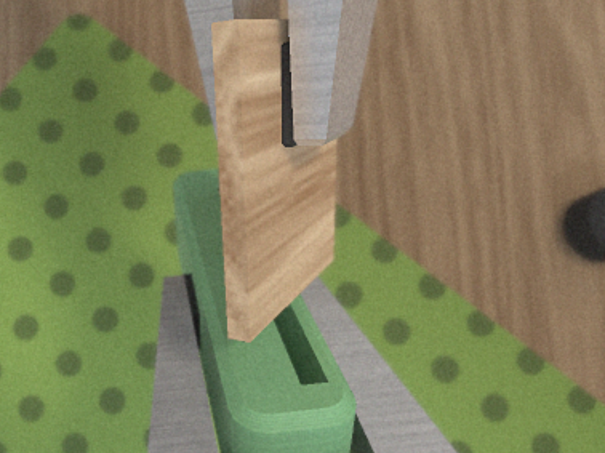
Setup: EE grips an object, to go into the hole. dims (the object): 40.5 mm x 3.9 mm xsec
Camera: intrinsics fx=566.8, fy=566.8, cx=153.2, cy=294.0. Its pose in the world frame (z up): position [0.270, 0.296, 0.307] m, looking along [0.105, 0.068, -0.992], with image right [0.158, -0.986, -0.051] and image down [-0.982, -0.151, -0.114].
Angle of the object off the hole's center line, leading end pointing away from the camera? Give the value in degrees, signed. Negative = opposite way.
-10
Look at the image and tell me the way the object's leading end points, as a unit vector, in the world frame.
[-0.85, -0.21, -0.48]
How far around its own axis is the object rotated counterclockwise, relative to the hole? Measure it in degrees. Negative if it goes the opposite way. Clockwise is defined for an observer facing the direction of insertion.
-37
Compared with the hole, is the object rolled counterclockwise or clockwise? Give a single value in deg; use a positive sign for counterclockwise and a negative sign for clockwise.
-37
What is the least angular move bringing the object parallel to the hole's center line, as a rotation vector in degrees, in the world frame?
[3, -10, 0]
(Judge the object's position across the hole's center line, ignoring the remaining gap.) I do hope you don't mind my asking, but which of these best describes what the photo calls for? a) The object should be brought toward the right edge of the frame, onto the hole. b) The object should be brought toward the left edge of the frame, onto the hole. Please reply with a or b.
b
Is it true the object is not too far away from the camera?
Yes
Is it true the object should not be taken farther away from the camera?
No
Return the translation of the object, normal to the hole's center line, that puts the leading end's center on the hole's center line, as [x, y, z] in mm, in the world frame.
[2.2, 0.5, -2.7]
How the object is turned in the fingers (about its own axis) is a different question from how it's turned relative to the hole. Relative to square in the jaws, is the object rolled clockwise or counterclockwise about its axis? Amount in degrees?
0 degrees
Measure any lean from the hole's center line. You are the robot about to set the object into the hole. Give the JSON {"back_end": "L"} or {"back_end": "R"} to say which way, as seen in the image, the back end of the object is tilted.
{"back_end": "L"}
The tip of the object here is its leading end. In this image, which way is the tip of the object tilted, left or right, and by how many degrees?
Right, 3 degrees
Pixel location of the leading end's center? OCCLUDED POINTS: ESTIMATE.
(288, 294)
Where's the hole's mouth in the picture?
(282, 313)
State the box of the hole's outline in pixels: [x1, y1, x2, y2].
[249, 261, 328, 385]
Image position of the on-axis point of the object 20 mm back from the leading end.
(287, 187)
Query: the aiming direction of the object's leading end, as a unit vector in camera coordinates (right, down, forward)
[0.10, 0.92, 0.38]
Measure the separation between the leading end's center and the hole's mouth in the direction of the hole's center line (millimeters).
7
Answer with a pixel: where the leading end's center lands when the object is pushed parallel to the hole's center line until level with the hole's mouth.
(286, 324)
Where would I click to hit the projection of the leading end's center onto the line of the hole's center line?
(284, 284)
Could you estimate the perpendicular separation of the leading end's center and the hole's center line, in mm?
4
